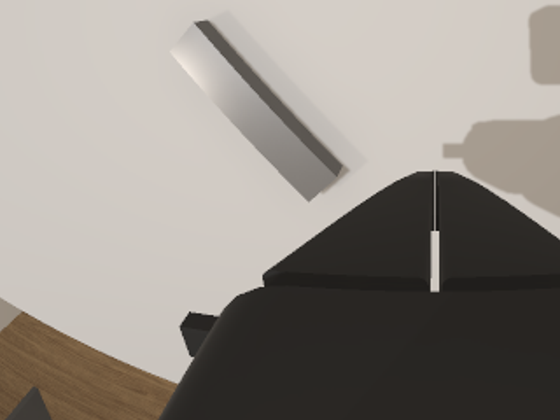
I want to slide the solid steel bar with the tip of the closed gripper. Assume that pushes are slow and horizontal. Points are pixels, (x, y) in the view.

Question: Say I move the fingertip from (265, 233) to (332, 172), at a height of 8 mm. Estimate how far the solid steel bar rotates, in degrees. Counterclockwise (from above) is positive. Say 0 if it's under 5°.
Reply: 17
